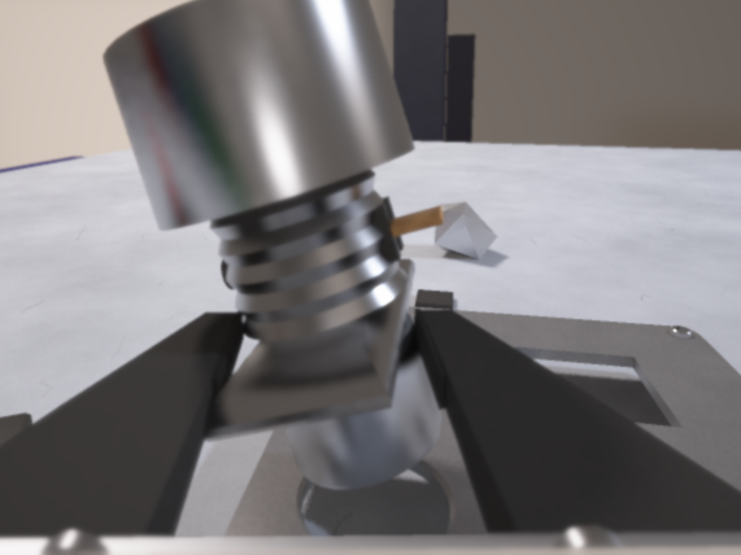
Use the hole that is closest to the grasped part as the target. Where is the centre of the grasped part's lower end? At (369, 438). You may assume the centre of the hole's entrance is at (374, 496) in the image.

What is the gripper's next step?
Swing the grasped part's top 17 degrees right and 5 degrees to the near side, pivoting on its tip. Shift the grasped part 1 mm right and 2 mm to the far side. Then push it straight in.
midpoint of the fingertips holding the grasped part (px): (328, 323)
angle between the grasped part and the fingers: 96 degrees
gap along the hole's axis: 13 mm
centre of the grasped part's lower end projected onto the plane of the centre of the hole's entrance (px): (369, 503)
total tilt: 18 degrees
